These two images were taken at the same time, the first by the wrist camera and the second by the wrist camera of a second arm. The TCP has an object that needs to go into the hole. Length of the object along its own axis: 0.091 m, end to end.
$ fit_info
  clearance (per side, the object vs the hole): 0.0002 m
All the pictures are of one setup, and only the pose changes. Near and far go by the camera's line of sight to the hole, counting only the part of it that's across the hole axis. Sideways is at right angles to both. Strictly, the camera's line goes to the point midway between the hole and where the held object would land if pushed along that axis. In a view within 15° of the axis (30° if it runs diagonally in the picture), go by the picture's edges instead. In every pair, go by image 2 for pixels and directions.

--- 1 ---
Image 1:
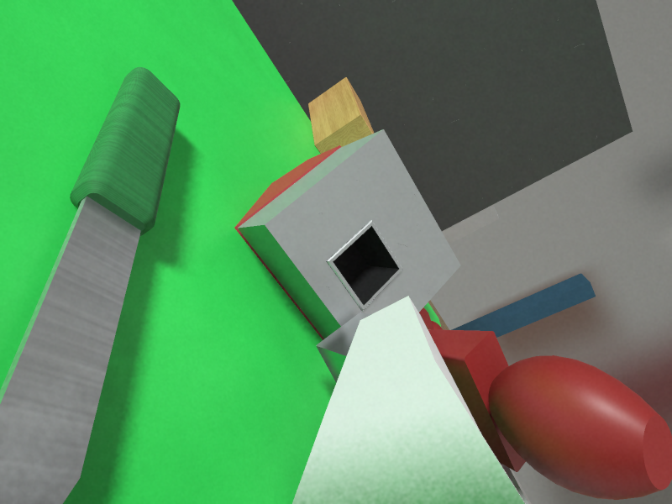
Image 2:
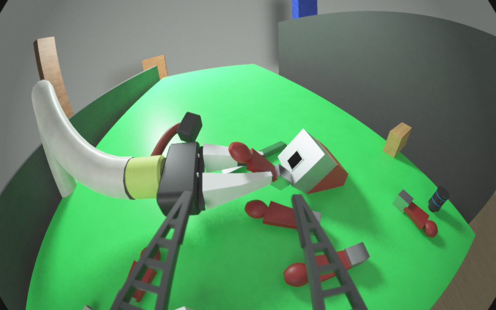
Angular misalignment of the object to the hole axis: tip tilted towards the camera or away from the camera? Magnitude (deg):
2.1° towards
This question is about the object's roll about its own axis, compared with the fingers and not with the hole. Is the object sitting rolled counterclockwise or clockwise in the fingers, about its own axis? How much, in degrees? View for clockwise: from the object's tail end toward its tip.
10.7° clockwise
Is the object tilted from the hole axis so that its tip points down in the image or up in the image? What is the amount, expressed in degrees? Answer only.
4.2° down
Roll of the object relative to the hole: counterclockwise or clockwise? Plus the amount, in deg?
10.4° clockwise
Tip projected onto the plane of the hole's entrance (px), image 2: (286, 181)

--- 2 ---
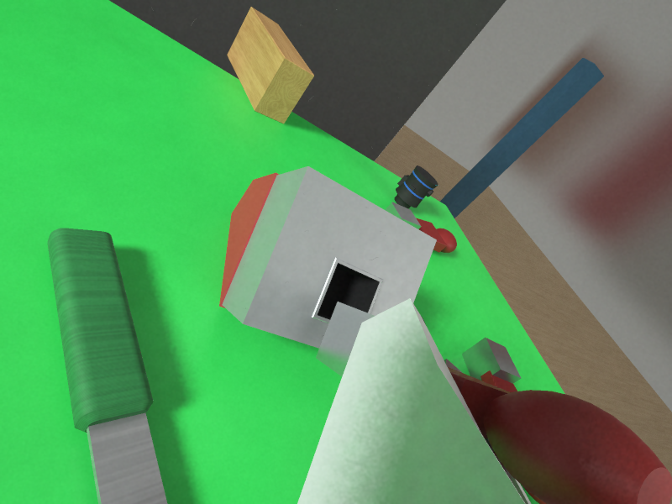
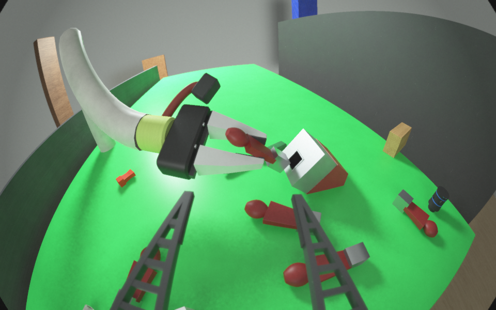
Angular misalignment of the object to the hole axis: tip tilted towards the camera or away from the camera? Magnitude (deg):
0.9° away
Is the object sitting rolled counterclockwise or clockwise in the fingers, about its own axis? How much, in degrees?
28.8° counterclockwise
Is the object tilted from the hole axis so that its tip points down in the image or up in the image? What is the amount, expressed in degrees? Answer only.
0.1° up
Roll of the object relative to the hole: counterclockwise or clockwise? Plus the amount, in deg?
0.0°
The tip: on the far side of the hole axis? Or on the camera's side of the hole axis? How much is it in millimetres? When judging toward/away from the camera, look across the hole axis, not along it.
5.1 mm to the far side
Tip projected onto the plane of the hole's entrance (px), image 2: (288, 166)

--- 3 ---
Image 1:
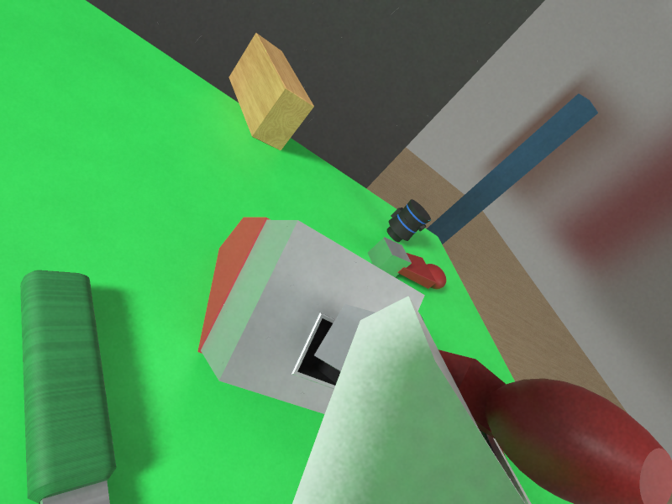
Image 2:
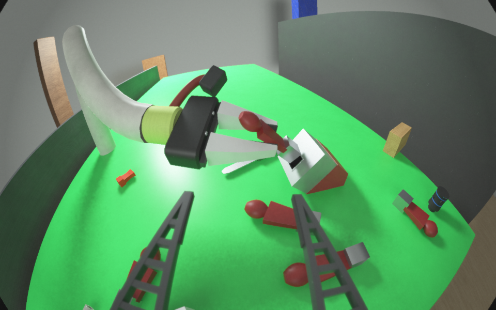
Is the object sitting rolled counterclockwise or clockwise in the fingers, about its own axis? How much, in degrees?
15.8° counterclockwise
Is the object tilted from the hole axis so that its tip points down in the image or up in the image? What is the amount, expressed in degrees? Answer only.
3.0° down
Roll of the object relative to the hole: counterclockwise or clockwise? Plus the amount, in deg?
8.8° clockwise
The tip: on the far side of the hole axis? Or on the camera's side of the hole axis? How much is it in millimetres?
1.4 mm to the camera's side
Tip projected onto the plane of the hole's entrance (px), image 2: (297, 156)

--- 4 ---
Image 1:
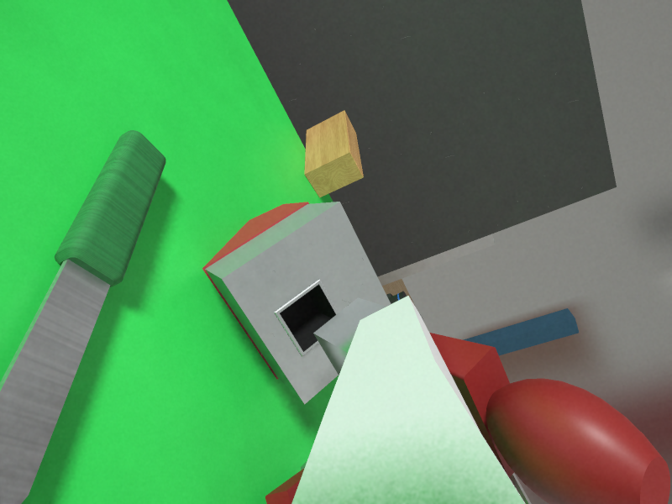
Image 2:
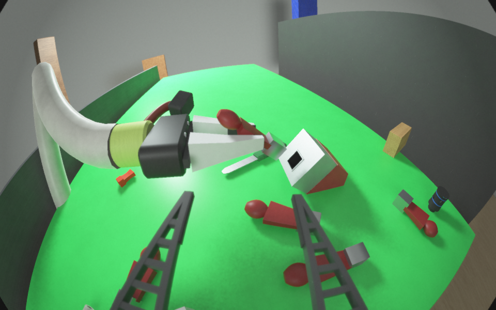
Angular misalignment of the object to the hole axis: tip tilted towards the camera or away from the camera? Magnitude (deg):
0.2° towards
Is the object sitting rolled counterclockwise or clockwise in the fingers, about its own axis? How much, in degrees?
6.3° clockwise
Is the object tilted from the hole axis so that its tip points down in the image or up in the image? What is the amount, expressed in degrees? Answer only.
0.4° down
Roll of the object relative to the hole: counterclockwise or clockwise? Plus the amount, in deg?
0.0°
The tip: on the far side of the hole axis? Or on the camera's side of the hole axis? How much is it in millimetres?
0.1 mm to the camera's side
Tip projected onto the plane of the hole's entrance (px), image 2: (294, 159)

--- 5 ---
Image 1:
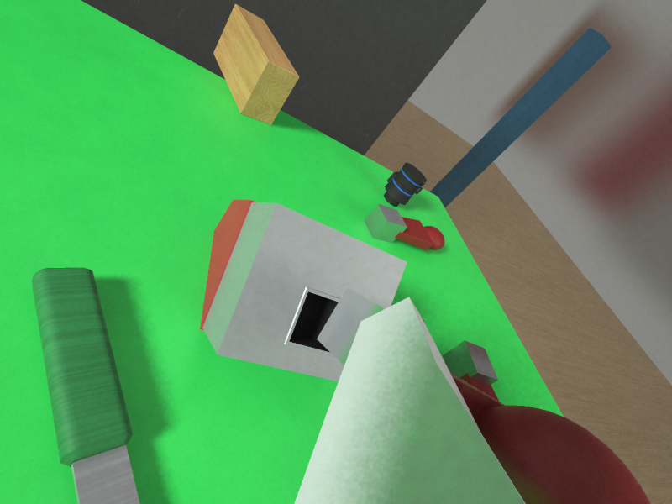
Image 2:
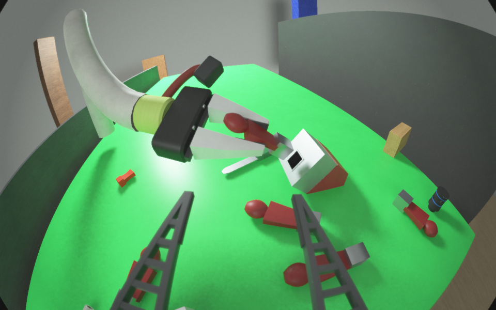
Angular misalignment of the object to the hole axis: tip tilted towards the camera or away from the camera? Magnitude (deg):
1.6° towards
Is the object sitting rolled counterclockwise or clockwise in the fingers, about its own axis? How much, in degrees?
21.8° counterclockwise
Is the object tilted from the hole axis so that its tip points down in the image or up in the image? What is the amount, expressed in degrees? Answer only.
3.6° up
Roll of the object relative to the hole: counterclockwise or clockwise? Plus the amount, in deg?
9.2° clockwise
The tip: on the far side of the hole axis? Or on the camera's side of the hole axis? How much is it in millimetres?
1.9 mm to the camera's side
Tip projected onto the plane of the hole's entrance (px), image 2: (297, 156)
